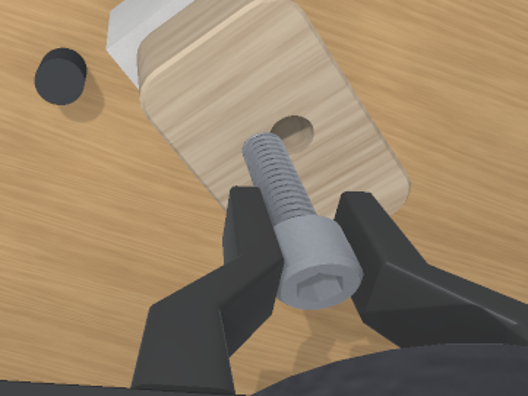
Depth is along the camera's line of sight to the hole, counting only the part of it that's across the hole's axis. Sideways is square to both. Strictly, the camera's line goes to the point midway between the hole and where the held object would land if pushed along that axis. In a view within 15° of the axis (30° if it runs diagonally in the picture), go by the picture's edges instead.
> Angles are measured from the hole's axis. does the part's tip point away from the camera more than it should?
no
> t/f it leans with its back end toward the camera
false
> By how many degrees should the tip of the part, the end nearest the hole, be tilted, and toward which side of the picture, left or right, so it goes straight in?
5° to the left
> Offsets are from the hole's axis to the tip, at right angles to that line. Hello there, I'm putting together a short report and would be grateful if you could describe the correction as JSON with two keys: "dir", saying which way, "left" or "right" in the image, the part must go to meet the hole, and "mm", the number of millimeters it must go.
{"dir": "right", "mm": 9}
